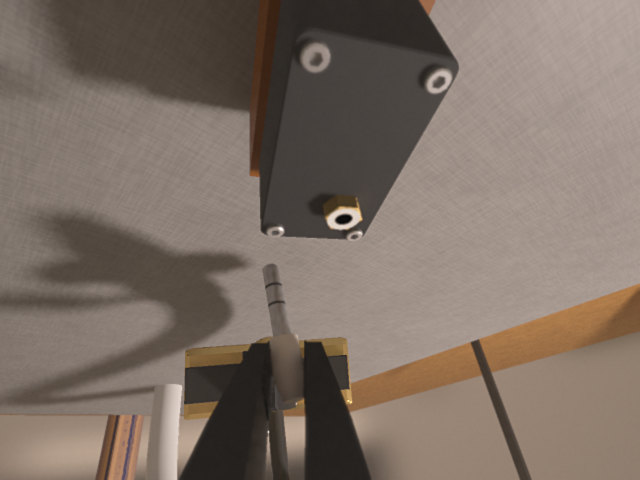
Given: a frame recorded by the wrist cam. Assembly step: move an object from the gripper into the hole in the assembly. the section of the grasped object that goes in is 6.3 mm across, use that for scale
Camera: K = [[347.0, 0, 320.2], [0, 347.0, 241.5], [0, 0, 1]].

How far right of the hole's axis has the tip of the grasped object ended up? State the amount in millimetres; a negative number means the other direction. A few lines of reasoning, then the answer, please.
Tip at [269, 266], hole at [343, 219]
Gap along the axis ≈ 4.9 mm
Pushed straight in, it lands at [269, 256]
Its miss has a component of 77.5 px left
Scale that way ≈ 2.62 px/mm
Offset = 77.5 / 2.62 = 29.6 mm
So: -29.6
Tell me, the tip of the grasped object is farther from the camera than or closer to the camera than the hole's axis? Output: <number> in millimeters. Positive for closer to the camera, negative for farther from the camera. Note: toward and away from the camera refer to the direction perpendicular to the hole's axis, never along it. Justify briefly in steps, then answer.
Tip at [269, 266], hole at [343, 219]
Gap along the axis ≈ 4.9 mm
Pushed straight in, it lands at [269, 256]
Its miss has a component of 28.4 px farther from the camera
Scale that way ≈ 1.49 px/mm
Offset = 28.4 / 1.49 = 19.1 mm
So: -19.1
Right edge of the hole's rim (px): [353, 218]
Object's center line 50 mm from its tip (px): [293, 399]
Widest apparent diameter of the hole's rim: 19 px
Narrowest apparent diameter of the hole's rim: 11 px
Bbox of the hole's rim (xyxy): [334, 213, 352, 225]
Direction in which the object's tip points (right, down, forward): [-0.23, -0.81, 0.54]
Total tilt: 7°
